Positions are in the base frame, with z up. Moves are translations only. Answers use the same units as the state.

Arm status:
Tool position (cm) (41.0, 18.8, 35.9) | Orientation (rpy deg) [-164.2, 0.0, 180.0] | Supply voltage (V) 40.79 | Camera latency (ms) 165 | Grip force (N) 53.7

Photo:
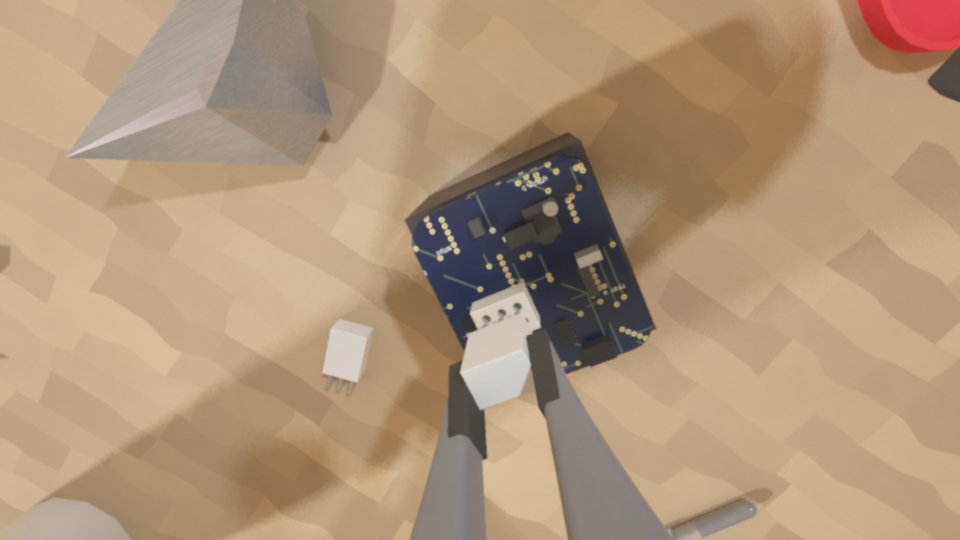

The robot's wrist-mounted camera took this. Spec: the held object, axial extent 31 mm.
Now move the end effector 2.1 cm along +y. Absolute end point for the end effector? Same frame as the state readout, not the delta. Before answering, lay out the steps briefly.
Now at (41.0, 18.8, 35.9)
Move by (0.0, 2.1, 0.0)
x: 41.0 + 0.0 = 41.0
y: 18.8 + 2.1 = 20.9
z: 35.9 + 0.0 = 35.9
So: (41.0, 20.9, 35.9)
